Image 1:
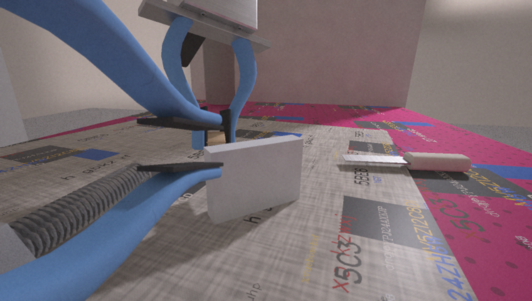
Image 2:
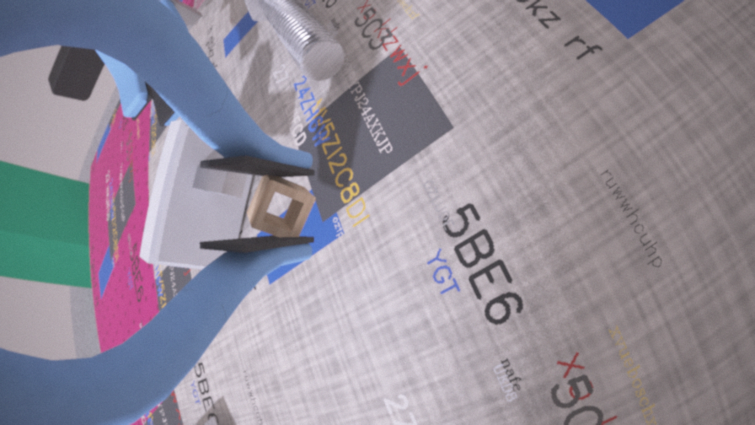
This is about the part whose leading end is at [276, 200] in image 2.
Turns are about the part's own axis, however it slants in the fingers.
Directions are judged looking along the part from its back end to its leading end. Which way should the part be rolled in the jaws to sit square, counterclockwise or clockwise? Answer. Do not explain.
Counterclockwise
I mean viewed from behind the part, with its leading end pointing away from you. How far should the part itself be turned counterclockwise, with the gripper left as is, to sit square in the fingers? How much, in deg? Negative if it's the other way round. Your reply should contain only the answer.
20
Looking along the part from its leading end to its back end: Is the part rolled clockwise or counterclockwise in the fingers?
Counterclockwise
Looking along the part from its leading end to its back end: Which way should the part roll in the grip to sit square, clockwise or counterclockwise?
Clockwise
